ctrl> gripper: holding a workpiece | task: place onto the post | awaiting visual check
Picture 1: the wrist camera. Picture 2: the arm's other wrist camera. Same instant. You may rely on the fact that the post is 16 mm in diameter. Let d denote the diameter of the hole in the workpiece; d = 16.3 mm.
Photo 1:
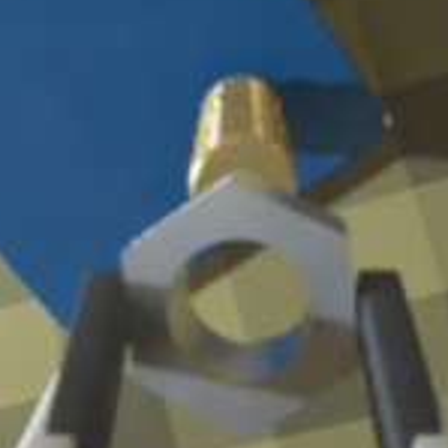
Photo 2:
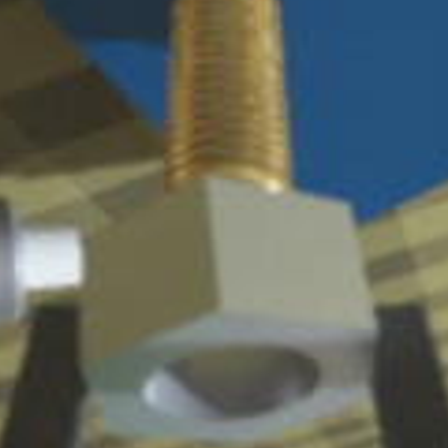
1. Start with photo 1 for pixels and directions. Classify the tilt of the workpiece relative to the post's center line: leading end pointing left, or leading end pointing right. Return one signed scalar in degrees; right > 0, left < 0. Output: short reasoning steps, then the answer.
Leading end at (249, 281)
10 mm back along its center line: (242, 302)
If it were straight, that would be at (250, 319)
The difference has a component of 8.1 px left
At about 8.57 px/mm, that's 8.1 / 8.57 = 0.9 mm
Its rear end leans asin(0.9 / 10) = 5° that way, so its leading end points right
Final answer: 5
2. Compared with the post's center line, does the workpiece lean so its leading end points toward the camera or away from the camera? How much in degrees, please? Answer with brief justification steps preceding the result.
If it were straight, the workpiece would be seen about 26° from end-on
It's seen about 15° from end-on
Its rear end leans 26 - 15 = 11° toward the camera, so its leading end points away from the camera
Final answer: 11° away
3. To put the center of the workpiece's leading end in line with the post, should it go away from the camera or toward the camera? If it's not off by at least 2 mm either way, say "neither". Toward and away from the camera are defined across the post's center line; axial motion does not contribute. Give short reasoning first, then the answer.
Photo 1: leading end at (249, 281), post at (243, 189)
Photo 2: leading end at (220, 259), post at (226, 220)
Let g be the gap along the axis, d the offset away from photo 1's camera, and s the offset to the right in photo 1
s ≈ 0.4 mm
In photo 1 it looks 11.9 mm out along the axis: 0.32 g + 0.95 d - 0.01 s = 11.9
In photo 2 it looks 3.8 mm out along the axis: 0.7 g - 0.71 d + 0.02 s = 3.8
Solving: g = 13.5 mm, d = 8.0 mm
Final answer: Toward
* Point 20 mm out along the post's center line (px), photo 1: (245, 243)
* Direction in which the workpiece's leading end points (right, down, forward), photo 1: [0.10, -0.07, 0.99]
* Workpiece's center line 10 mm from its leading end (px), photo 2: (231, 349)
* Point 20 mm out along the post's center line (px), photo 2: (226, 360)
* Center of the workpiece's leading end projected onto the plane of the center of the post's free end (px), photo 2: (220, 169)
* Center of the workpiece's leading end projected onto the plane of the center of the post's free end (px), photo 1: (248, 240)
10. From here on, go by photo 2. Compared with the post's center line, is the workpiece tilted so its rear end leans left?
No
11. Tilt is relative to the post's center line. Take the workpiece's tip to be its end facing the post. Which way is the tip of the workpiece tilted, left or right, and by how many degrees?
Left, 6 degrees
